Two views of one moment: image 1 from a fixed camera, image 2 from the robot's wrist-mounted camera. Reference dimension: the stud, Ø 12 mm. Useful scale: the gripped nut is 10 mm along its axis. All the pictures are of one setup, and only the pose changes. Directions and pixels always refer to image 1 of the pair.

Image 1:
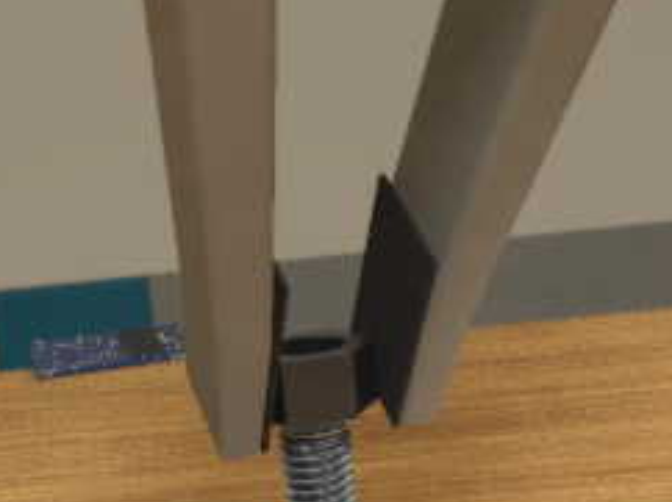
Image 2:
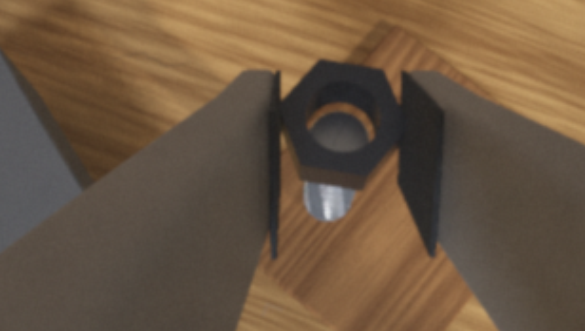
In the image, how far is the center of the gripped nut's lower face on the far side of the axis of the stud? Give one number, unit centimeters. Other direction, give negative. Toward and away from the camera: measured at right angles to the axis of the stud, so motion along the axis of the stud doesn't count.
0.0
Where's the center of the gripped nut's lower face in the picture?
[311, 408]
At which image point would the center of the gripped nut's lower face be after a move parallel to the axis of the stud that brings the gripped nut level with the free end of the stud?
[312, 423]
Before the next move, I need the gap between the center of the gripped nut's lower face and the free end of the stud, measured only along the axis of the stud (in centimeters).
0.3 cm

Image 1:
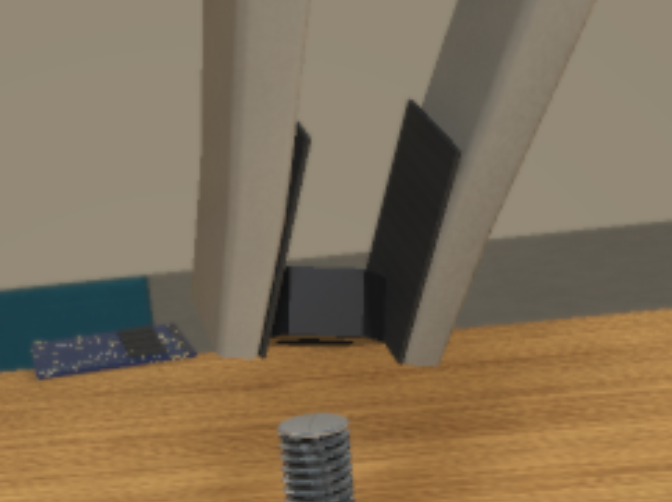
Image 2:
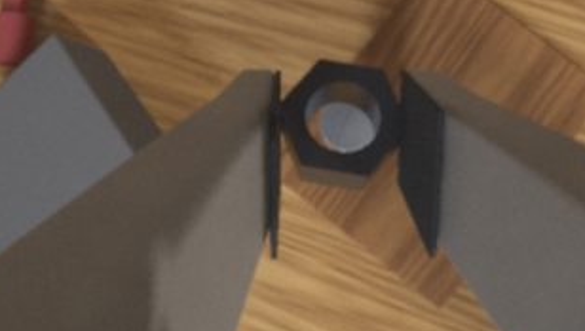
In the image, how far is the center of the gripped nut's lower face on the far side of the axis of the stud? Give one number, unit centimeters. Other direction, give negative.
-0.3
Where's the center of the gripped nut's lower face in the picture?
[314, 342]
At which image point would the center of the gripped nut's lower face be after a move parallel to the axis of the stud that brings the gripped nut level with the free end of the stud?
[321, 427]
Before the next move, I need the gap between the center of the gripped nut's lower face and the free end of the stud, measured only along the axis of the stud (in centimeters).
1.4 cm

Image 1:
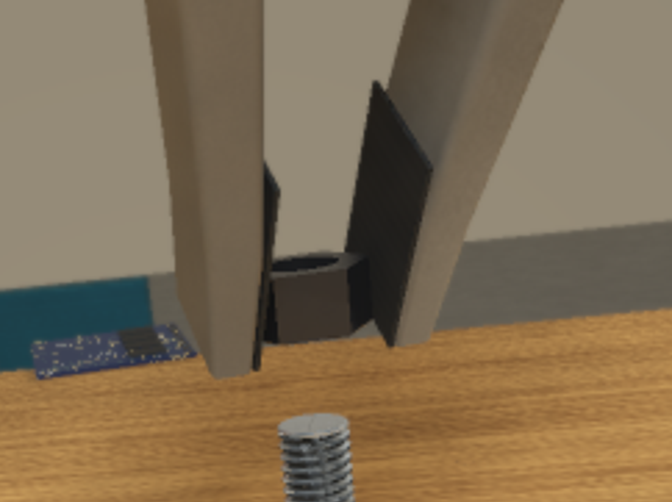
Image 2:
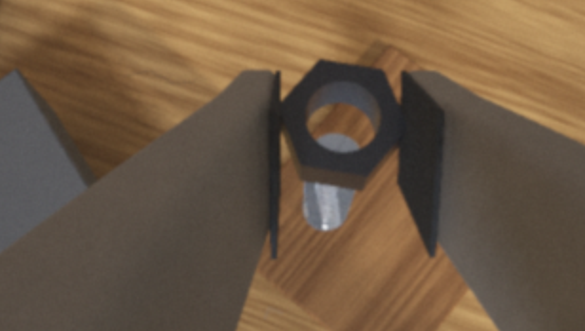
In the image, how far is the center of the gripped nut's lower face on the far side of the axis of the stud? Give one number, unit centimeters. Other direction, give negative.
0.0
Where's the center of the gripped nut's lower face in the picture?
[304, 329]
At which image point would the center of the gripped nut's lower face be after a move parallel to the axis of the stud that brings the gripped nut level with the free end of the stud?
[312, 422]
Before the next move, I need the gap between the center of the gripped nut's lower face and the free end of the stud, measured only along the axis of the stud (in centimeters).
1.5 cm

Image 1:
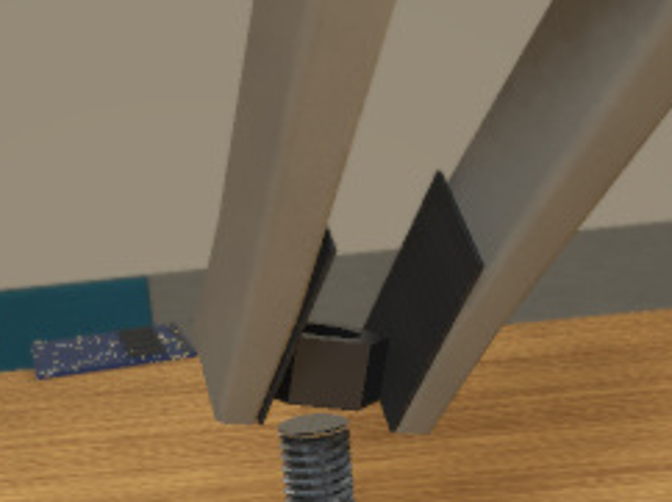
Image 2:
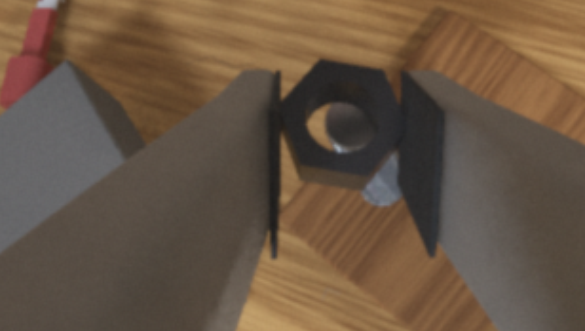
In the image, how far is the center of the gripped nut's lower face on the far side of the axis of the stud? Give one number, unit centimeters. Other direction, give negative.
-0.5
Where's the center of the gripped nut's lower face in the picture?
[311, 394]
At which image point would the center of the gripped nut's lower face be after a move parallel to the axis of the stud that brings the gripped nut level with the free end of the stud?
[314, 431]
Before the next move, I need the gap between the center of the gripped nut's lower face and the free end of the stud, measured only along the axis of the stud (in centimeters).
0.6 cm
